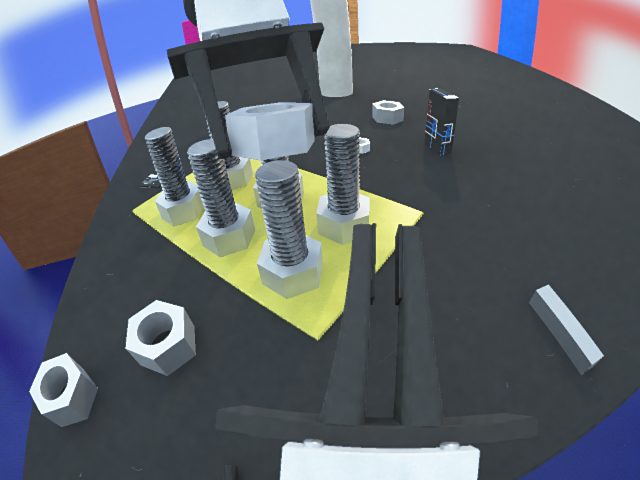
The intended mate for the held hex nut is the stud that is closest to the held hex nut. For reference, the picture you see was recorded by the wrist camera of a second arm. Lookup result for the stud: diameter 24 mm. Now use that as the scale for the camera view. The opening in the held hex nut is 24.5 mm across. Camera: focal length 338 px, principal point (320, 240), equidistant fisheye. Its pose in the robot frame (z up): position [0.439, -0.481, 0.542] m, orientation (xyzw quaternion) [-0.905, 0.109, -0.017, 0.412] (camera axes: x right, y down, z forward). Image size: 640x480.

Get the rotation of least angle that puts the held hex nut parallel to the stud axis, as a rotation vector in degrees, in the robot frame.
[11, -3, 0]
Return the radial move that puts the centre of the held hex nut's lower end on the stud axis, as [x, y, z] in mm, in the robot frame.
[-0.3, 2.3, 0.0]
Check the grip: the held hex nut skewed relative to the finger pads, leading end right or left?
left
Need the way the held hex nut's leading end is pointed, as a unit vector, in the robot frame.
[-0.05, -0.18, -0.98]
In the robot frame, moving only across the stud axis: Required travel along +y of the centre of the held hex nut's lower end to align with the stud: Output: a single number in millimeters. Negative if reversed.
2
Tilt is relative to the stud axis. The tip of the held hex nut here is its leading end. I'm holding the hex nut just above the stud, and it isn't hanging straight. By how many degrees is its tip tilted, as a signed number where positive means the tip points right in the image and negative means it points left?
-2°
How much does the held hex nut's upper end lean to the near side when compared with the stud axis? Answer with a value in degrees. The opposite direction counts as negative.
-11
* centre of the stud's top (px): (276, 169)
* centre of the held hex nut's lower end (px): (273, 147)
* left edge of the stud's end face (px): (256, 173)
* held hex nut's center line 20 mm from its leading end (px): (270, 109)
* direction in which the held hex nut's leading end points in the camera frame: [0.05, 0.86, 0.51]
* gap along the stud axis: 14 mm
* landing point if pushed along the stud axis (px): (277, 171)
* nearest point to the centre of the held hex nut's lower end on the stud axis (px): (272, 146)
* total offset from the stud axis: 2 mm
